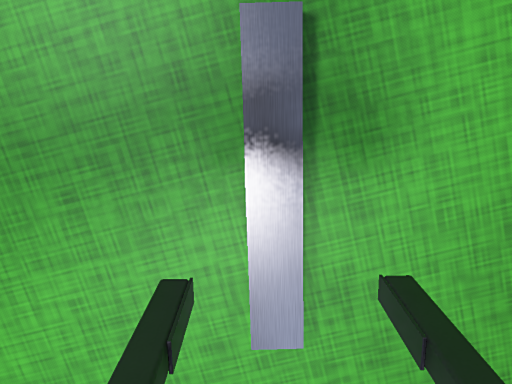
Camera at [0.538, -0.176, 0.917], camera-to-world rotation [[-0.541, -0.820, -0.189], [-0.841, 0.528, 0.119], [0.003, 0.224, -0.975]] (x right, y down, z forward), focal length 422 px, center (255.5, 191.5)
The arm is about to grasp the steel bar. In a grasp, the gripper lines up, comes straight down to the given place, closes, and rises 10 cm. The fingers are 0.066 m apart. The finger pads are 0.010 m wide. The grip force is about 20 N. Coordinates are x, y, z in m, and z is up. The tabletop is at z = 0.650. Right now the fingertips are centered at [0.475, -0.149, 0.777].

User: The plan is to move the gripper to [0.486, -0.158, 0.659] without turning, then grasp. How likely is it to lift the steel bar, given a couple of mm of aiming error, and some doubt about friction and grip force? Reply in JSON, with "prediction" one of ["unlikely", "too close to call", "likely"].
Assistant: {"prediction": "likely"}
